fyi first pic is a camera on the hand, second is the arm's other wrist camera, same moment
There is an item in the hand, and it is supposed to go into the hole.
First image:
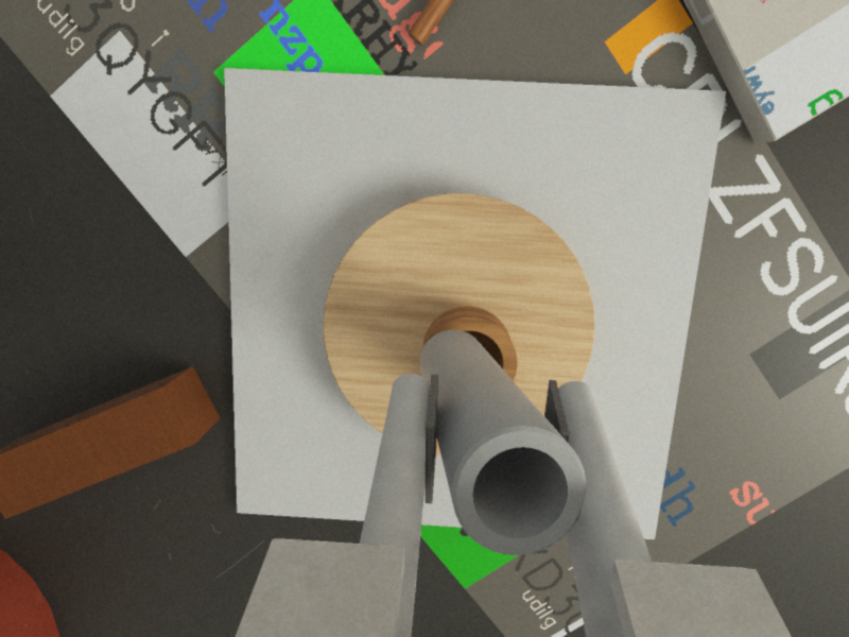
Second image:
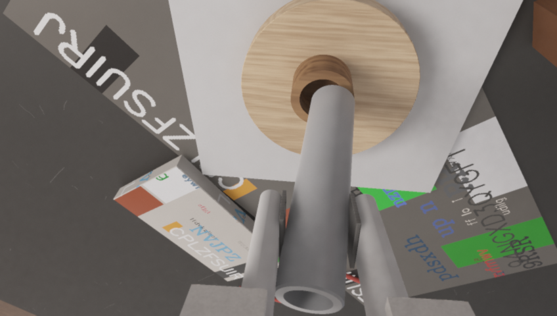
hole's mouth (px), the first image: (468,364)
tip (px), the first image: (452,362)
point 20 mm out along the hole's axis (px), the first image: (471,384)
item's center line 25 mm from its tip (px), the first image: (461,380)
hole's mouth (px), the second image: (322,99)
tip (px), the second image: (332,103)
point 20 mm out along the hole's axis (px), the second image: (322,122)
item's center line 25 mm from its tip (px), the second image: (328,136)
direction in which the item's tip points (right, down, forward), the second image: [0.19, -0.72, 0.67]
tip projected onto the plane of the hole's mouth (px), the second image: (332,101)
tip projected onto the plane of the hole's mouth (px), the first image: (452,361)
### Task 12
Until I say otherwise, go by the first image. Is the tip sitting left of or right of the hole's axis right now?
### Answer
left
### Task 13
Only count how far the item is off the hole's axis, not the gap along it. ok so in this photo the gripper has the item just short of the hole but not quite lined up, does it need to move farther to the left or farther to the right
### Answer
farther to the right
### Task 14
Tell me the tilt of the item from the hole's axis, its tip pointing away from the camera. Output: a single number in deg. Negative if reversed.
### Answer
+4.7
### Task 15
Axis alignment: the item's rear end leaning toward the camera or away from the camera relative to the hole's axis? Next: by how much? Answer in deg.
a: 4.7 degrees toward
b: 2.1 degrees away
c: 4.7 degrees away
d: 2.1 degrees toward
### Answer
a
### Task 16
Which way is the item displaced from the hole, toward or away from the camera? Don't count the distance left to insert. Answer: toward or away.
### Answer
toward
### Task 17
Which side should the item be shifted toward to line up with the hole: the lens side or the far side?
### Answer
the far side
